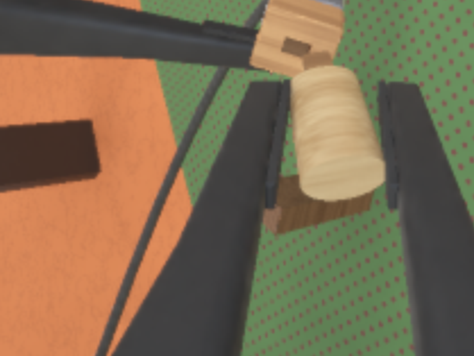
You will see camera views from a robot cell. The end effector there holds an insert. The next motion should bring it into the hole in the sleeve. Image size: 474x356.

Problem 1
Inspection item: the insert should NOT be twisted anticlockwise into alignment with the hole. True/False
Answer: True

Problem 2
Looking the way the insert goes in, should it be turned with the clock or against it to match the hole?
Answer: With it

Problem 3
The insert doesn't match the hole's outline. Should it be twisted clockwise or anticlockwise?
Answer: clockwise

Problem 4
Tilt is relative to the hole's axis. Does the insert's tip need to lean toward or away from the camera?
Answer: It needs to lean away from the camera.

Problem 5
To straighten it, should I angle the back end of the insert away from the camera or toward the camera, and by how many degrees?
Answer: Toward the camera, 2 degrees

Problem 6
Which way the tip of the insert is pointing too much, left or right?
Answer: It points too much to the left.

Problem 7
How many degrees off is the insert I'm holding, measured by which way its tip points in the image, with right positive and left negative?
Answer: -9°

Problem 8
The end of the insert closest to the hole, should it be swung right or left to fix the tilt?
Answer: It should be swung right.

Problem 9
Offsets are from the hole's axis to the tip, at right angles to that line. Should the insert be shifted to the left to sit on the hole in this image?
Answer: Yes

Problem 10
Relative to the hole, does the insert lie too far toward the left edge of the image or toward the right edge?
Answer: It lies too far toward the right edge.
